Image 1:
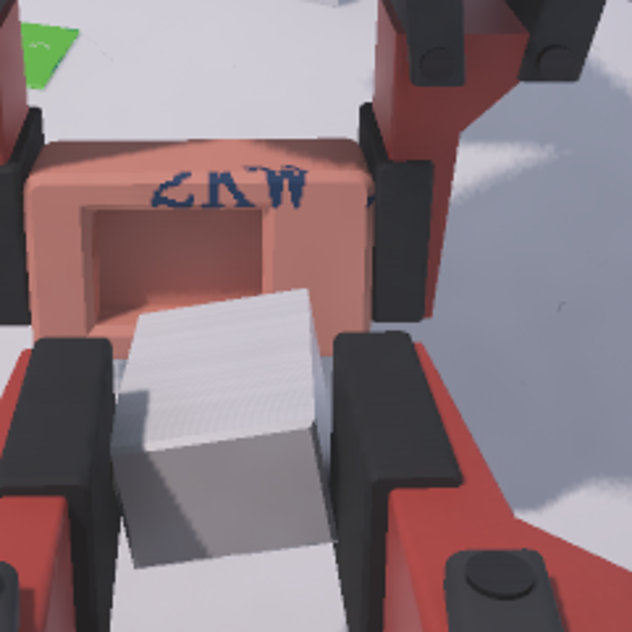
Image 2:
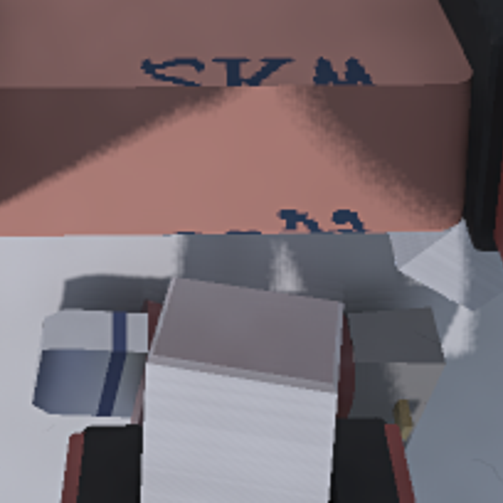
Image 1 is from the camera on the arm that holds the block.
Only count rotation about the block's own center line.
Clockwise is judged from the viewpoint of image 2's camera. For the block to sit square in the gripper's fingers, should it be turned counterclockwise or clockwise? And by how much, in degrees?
counterclockwise, 10.2 deg
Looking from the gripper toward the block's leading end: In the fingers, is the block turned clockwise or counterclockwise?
counterclockwise
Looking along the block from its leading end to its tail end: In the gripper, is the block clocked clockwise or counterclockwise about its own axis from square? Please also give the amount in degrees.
clockwise, 10.2 deg
